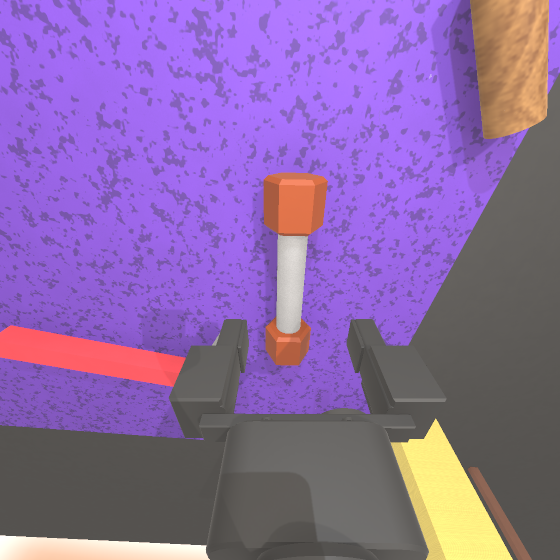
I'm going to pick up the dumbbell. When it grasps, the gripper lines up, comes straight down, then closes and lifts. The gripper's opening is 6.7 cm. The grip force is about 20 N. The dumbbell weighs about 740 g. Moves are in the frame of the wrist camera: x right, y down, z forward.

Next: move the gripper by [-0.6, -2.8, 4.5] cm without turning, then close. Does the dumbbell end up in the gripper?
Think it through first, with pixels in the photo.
Open fingertips: [248, 287] and [326, 287]
Their height above the table: 3.0 cm
Way in: clear.
The fingers overlap it by 0.2 cm from their tips.
They meet a corner or a slope.
That's too steep for friction to hold.
Answer: No

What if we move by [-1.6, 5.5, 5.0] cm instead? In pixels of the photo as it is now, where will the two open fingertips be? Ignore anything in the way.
[237, 381] and [313, 381]

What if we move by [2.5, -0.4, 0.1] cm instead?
[285, 325] and [385, 325]

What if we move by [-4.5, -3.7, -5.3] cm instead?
[132, 274] and [281, 273]

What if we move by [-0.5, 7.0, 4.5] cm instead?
[249, 401] and [327, 402]
